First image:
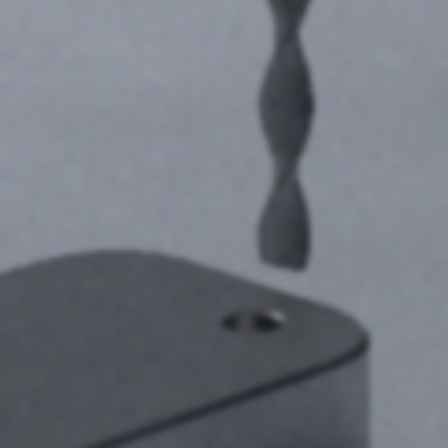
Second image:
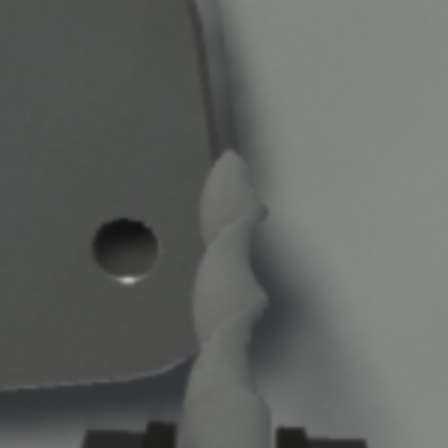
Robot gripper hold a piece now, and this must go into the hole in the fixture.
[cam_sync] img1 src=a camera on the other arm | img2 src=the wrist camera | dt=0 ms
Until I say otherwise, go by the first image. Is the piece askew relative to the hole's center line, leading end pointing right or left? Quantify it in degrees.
left, 1°
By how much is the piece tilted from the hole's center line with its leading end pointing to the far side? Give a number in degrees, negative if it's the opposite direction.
-1
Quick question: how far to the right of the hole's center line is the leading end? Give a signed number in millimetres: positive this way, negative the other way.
3.3
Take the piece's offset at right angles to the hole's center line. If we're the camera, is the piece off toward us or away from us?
away from us
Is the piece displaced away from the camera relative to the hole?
Yes
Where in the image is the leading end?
(283,264)
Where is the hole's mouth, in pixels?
(253,322)
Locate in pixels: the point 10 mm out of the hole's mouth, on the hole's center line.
(252,231)
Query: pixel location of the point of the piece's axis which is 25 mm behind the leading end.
(287,40)
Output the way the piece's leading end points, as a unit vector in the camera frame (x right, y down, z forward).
[0.02, 0.93, 0.36]
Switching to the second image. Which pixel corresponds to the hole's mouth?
(125,249)
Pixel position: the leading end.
(235,179)
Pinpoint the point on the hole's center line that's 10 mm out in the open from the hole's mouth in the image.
(113,304)
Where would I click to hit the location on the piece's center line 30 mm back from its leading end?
(229,364)
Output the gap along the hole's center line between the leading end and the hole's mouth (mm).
1.9 mm
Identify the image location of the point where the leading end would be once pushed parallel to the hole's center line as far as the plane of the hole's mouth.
(236,170)
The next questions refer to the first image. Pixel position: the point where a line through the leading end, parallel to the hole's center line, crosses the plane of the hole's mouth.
(283,281)
